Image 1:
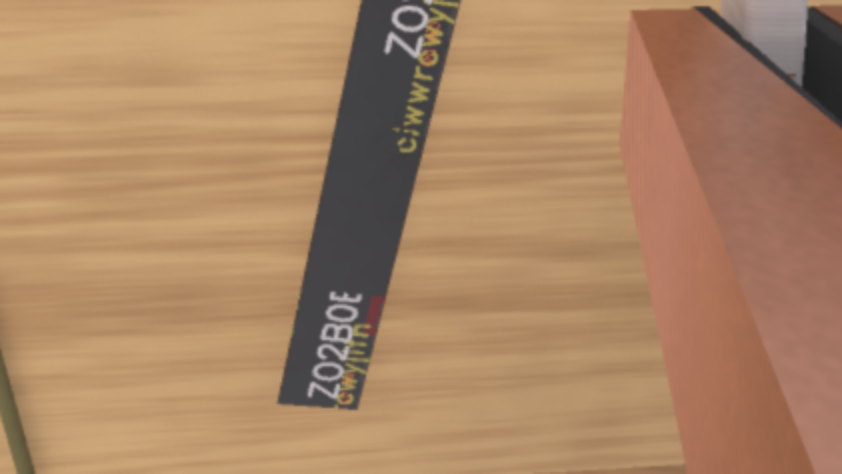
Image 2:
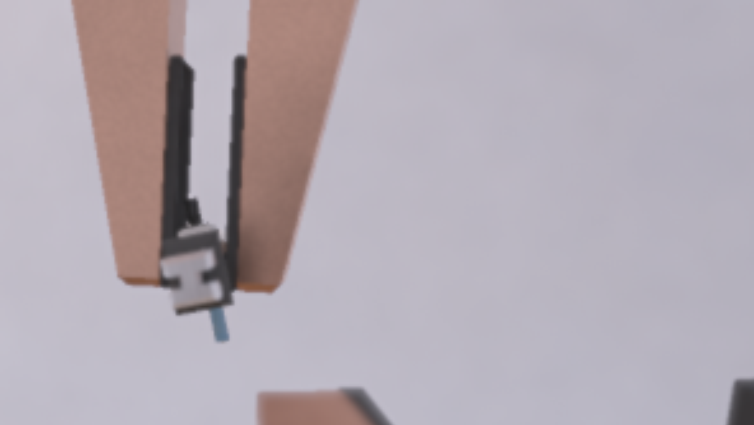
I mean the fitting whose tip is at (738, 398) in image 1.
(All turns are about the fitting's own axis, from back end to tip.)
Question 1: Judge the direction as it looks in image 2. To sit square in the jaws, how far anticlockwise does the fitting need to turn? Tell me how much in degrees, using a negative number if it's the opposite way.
-14
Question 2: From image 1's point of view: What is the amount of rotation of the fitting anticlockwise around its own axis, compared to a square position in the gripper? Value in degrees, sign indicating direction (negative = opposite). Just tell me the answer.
-14
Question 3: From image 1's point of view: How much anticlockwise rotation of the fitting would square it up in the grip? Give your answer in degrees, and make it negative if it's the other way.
14
